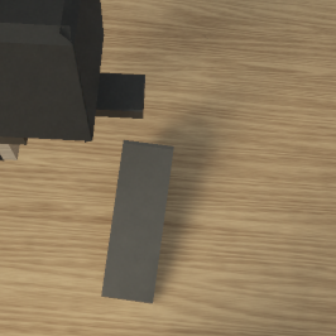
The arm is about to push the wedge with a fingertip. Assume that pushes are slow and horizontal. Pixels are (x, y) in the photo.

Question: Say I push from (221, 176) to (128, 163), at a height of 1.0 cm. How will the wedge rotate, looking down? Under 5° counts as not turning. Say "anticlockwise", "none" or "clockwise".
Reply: anticlockwise
